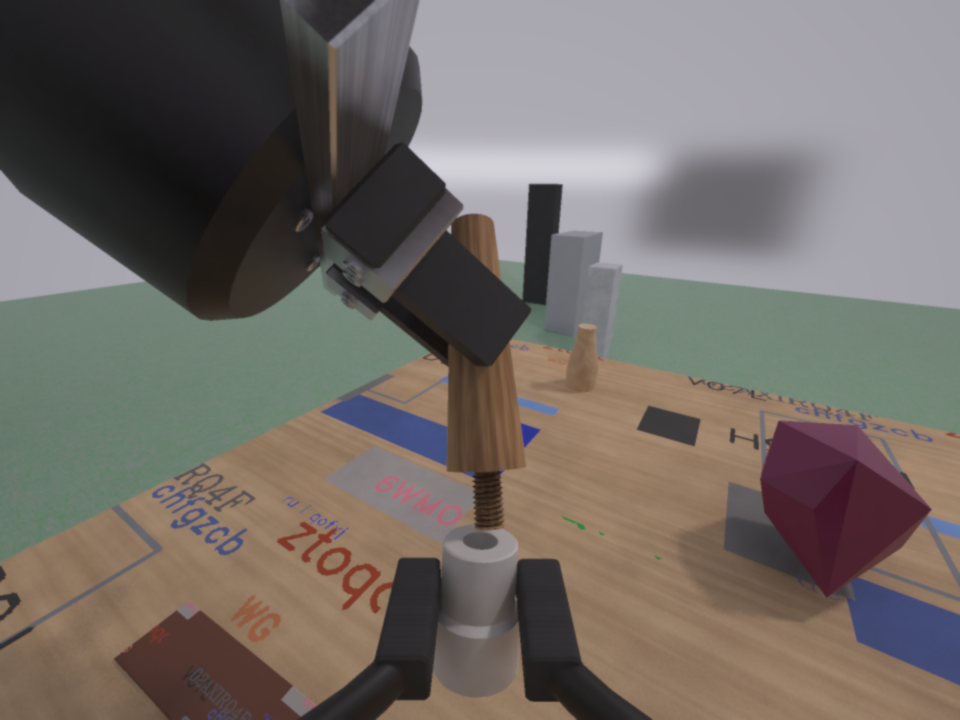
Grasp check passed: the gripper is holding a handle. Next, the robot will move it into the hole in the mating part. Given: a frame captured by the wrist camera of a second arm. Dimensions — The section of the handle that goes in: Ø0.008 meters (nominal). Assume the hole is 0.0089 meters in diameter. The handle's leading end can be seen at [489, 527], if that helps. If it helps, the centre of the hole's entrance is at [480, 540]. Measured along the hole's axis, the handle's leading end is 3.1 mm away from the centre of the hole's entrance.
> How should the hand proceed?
Tilt the handle's rear end 6.1° right and 14.0° to the near side, pivoting on its tip. Move the handle 2 mm left and 1 mm to the near side. Then push it straight in.
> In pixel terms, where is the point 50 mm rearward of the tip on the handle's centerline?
[478, 334]
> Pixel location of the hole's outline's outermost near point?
[479, 549]
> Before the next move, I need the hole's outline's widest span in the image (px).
36 px
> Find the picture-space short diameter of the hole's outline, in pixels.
18 px
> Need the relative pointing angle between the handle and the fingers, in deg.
53.4°
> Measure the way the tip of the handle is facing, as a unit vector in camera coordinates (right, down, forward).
[0.06, 0.98, -0.21]
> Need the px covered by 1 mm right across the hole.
4.0
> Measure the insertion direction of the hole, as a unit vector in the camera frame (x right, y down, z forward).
[-0.04, 1.00, 0.04]
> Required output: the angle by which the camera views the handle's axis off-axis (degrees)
79.0°
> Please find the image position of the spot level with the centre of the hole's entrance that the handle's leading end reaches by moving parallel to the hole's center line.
[489, 539]
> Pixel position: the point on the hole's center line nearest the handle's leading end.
[481, 528]
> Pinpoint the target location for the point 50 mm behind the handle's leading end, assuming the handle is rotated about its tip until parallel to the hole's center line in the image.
[498, 326]
